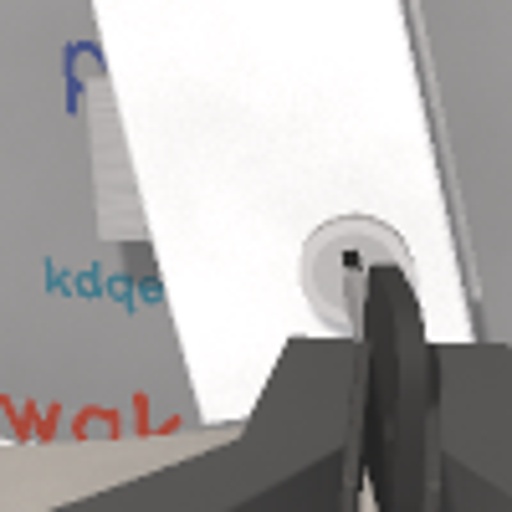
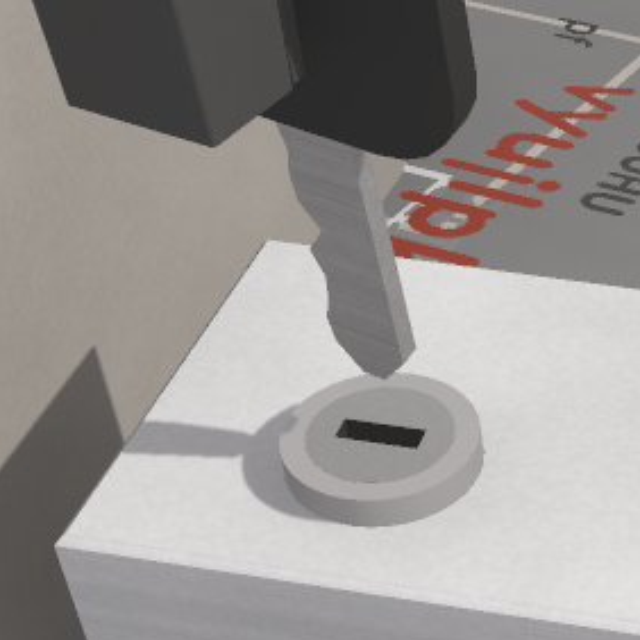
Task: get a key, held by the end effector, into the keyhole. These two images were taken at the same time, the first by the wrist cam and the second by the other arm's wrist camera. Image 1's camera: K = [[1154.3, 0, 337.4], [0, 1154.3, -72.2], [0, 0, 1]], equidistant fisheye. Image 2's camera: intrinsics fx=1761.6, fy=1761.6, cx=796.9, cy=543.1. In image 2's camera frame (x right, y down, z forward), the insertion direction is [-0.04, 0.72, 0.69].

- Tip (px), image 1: x=350, y=284
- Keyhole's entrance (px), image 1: x=354, y=273
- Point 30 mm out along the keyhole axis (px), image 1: x=342, y=353
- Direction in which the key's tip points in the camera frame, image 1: [-0.10, -0.01, 0.99]
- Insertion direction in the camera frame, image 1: [0.07, -0.05, 1.00]
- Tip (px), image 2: x=380, y=368
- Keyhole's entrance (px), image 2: x=380, y=433
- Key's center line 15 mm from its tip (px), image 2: x=346, y=236
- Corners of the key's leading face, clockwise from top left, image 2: x=376, y=356, x=397, y=364, x=385, y=379, x=364, y=372
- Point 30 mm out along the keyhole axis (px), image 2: x=331, y=128
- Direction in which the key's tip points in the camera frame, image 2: [-0.01, 0.59, 0.80]
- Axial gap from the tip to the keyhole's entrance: 7.4 mm
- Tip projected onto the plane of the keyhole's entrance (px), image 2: x=391, y=435
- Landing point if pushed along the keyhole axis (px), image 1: x=353, y=267
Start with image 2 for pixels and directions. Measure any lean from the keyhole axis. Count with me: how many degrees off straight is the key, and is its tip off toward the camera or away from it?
9 degrees, away from the camera.
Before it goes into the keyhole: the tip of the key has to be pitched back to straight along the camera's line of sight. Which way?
Toward the lens
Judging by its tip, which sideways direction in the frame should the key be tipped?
Left
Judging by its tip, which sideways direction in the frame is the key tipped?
Right
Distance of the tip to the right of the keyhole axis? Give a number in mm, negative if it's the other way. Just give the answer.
+0.9
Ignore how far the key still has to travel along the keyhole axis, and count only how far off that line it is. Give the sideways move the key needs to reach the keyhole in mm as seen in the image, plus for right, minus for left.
-0.9 mm
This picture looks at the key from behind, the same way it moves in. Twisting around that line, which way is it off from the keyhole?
Clockwise.
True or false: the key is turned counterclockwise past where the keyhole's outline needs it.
False
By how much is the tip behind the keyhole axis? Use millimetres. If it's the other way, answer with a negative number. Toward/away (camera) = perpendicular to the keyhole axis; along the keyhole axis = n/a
-0.4
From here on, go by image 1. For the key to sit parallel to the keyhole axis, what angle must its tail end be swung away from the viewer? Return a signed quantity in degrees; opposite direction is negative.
+4
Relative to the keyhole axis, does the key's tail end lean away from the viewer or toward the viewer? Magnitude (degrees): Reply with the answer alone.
4° toward
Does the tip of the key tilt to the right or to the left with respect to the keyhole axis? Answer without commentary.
Left
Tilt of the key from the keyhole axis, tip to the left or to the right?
Left
